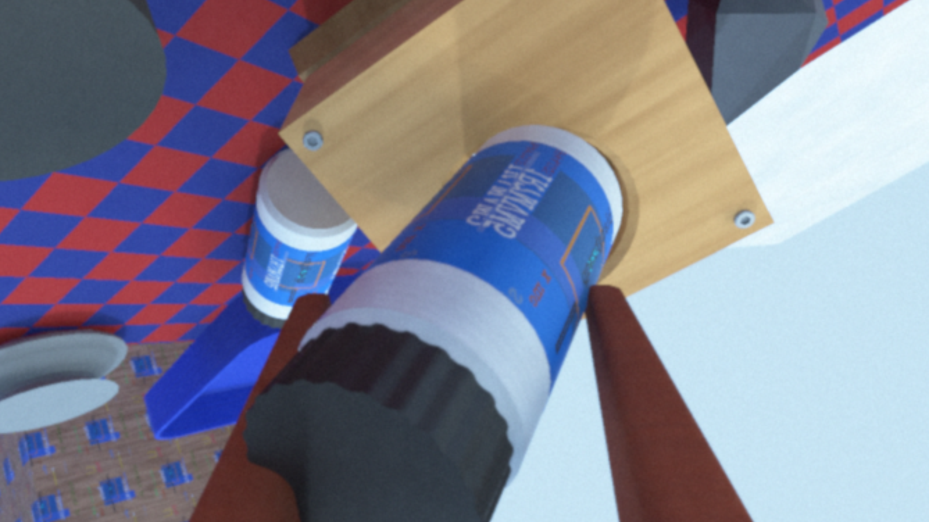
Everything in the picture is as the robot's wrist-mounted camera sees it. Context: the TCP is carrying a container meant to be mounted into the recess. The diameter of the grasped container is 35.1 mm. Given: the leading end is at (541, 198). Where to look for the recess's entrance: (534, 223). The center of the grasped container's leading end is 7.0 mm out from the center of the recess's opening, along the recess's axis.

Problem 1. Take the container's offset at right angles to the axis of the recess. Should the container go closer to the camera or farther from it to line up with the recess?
Farther
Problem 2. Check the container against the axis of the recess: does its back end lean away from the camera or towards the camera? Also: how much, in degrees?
towards, 7°
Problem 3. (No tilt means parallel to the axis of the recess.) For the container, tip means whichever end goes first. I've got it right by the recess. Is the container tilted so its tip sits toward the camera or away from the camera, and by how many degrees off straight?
Tip away from the camera, 7°
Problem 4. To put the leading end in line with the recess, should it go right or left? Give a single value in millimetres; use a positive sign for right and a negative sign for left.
-2.8
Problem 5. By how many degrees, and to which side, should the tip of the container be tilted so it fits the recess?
21° to the left
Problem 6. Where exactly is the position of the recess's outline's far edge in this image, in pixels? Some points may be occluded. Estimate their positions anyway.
(552, 296)
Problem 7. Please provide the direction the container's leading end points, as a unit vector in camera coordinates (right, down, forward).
[0.40, -0.49, 0.77]
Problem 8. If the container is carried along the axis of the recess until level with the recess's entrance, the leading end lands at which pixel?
(537, 184)
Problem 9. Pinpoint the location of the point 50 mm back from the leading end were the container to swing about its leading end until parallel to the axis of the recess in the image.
(579, 345)
